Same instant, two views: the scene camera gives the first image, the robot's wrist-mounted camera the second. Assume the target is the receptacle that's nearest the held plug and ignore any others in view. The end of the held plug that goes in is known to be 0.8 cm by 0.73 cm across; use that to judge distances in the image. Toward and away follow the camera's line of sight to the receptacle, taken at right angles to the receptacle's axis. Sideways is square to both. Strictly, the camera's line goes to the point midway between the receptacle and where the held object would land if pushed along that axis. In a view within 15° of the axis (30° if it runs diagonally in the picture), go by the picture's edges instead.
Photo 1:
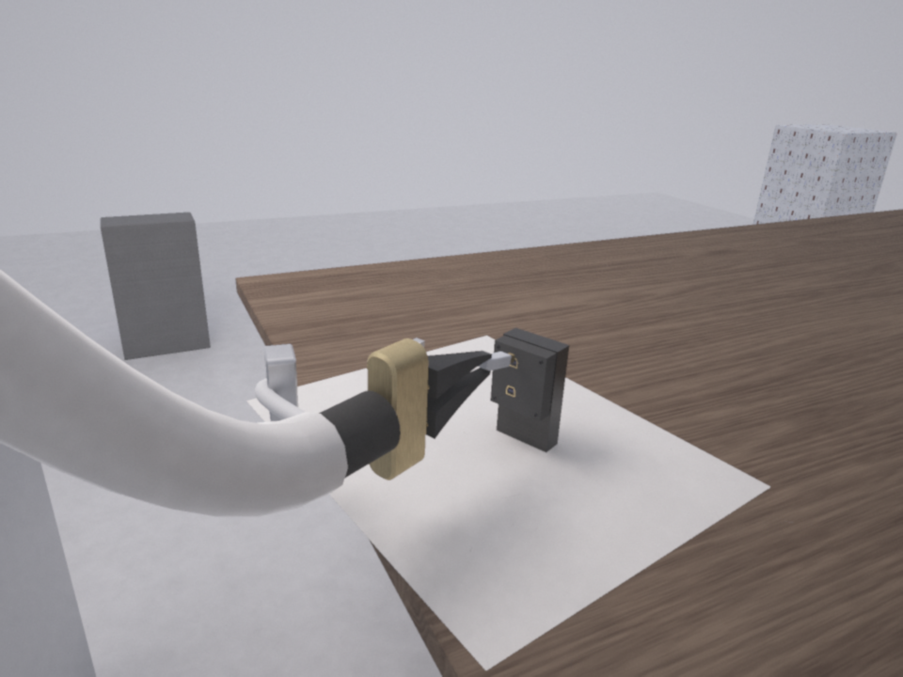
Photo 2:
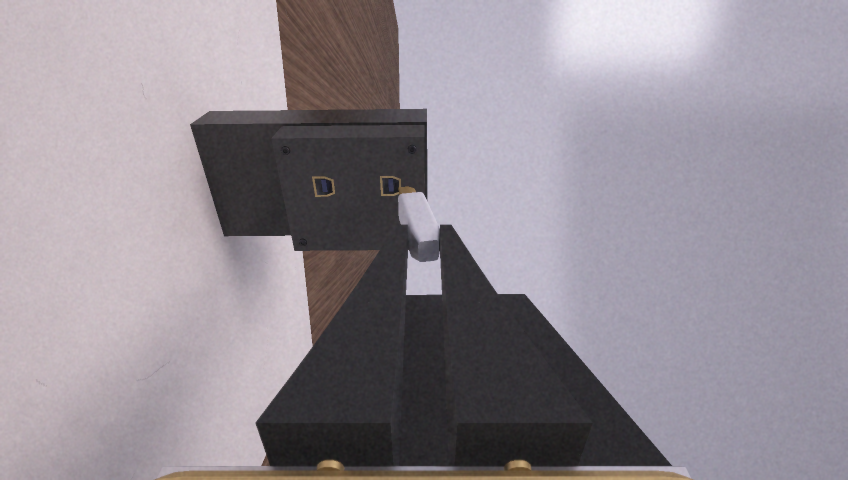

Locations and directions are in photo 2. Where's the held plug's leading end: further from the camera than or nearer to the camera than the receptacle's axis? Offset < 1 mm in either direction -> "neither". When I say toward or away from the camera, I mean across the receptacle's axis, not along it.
neither
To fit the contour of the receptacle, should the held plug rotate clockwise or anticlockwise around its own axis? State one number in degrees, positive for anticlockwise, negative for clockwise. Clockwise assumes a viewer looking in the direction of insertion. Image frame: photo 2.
+1
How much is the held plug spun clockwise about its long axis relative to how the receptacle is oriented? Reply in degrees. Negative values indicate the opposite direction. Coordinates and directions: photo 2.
+1
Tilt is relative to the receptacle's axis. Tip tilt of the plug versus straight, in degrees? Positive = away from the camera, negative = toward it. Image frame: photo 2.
+2°
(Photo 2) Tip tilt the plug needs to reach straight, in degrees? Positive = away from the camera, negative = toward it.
-2°
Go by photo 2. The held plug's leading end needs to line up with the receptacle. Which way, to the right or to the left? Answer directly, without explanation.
Left
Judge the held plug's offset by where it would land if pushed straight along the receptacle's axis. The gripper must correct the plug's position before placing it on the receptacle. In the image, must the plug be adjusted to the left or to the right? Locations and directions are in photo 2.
To the left
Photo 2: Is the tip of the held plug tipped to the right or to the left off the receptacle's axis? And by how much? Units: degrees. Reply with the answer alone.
Left, 12°
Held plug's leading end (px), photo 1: (511, 357)
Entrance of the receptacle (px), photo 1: (513, 362)
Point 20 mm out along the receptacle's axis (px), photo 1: (501, 368)
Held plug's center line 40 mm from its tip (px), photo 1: (487, 362)
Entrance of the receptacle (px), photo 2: (390, 186)
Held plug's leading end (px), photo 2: (406, 194)
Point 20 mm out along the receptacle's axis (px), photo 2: (387, 206)
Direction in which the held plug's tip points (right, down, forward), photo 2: [-0.20, -0.52, 0.83]
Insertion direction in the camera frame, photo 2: [0.00, -0.54, 0.84]
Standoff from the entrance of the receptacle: 5.7 mm
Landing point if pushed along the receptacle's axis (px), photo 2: (407, 188)
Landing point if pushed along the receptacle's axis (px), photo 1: (515, 355)
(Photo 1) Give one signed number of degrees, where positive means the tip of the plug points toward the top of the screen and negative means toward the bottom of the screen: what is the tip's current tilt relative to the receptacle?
-9
